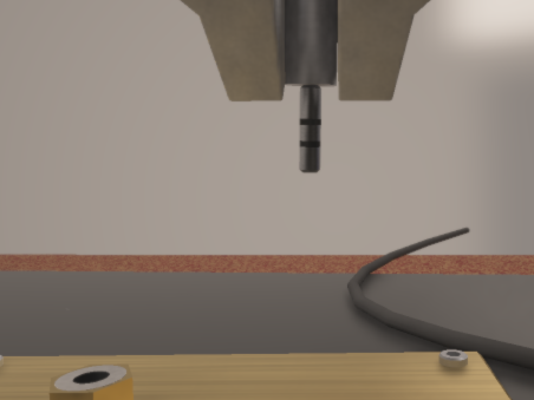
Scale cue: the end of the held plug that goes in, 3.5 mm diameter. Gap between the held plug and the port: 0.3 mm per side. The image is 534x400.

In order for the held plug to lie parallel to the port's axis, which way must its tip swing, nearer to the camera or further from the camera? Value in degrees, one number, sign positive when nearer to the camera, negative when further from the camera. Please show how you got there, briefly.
If it were straight, the held plug would be seen about 91° from end-on
It's seen about 84° from end-on
Its upper end leans 91 - 84 = 7° nearer to the camera, so its tip points further from the camera
Answer: +7
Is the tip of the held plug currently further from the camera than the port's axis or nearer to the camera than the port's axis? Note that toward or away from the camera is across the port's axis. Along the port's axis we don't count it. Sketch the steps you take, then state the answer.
Tip at (309, 172), port at (91, 377)
Gap along the axis ≈ 24.4 mm
Pushed straight in, it lands at (313, 319)
Its miss has a component of 35.7 px further from the camera
Scale that way ≈ 2.15 px/mm
Offset = 35.7 / 2.15 = 16.6 mm
Answer: Further
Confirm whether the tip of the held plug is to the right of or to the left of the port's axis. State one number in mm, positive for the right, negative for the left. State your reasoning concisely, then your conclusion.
Tip at (309, 172), port at (91, 377)
Gap along the axis ≈ 24.4 mm
Pushed straight in, it lands at (313, 319)
Its miss has a component of 218.8 px to the right
Scale that way ≈ 7.19 px/mm
Offset = 218.8 / 7.19 = 30.4 mm
Answer: +30.4
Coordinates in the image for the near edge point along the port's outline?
(87, 383)
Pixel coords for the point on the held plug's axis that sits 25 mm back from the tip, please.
(311, 13)
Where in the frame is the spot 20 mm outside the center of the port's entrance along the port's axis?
(84, 211)
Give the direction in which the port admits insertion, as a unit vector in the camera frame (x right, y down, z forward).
[0.03, 1.00, 0.04]
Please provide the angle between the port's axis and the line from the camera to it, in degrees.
71°
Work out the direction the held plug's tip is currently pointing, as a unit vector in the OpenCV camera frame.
[-0.02, 0.99, 0.16]
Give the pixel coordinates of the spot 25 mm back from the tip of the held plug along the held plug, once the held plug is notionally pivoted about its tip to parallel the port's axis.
(305, 18)
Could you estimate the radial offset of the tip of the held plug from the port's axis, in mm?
34.7 mm
